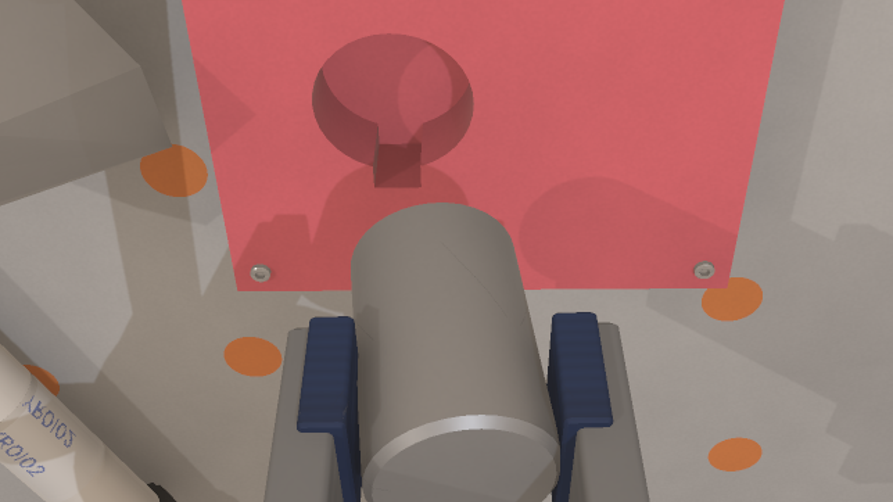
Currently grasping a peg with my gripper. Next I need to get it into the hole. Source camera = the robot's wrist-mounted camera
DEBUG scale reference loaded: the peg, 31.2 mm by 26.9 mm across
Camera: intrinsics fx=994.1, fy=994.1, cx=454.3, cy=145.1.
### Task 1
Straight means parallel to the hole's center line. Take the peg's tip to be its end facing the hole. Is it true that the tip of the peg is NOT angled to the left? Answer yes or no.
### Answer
no
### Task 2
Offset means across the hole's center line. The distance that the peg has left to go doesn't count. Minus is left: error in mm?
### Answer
8.5 mm
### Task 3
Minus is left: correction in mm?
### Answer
-8.5 mm
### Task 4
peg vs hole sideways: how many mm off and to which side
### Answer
8.5 mm, right
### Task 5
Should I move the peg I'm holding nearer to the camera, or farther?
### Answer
I should move it nearer.
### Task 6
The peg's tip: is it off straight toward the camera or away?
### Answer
Toward, by 2.9°.
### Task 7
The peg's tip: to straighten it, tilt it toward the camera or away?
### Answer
Away, by 2.9°.
